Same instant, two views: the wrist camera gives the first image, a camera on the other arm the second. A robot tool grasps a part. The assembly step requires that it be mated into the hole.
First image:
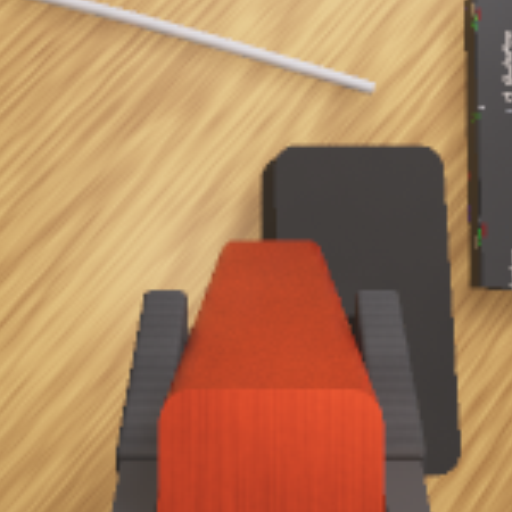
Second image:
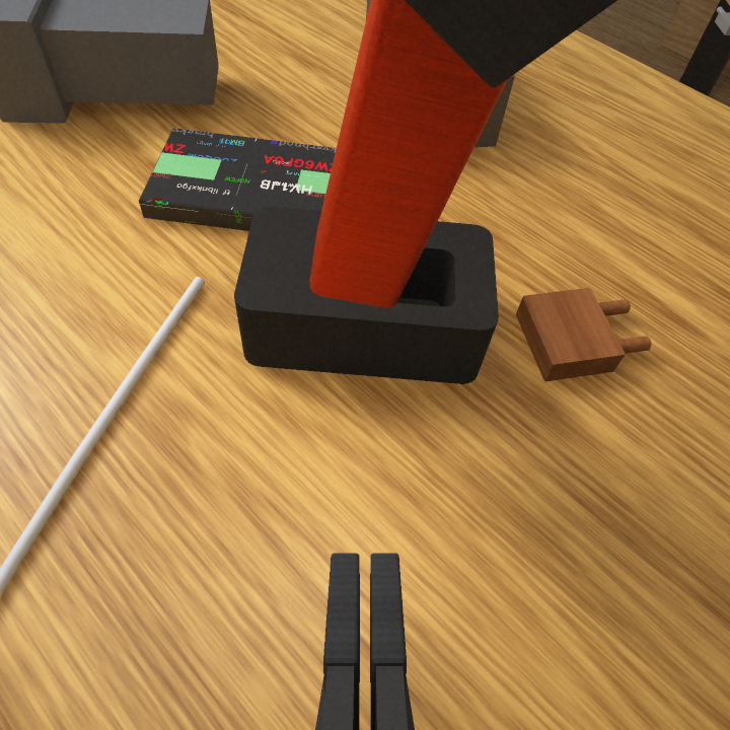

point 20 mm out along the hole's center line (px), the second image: (425, 225)
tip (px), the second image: (357, 264)
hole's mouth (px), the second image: (416, 274)
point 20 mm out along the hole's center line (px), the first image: (377, 375)

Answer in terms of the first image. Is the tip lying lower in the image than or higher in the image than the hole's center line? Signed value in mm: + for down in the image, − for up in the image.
-17.5

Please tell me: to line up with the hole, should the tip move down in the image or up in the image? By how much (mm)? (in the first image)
17.5 mm down
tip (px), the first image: (271, 292)
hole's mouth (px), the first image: (357, 366)
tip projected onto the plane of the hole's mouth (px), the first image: (255, 290)

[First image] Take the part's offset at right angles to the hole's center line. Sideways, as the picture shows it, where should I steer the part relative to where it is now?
Further right

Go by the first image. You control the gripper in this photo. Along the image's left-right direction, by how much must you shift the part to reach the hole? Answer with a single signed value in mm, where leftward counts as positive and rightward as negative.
-24.5 mm
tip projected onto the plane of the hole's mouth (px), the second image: (352, 333)

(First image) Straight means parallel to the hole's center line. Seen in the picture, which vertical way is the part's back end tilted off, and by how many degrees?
Down, 9.3°
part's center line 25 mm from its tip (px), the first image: (271, 317)
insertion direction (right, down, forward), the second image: [-0.06, 0.57, 0.82]
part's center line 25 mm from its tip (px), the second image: (380, 196)
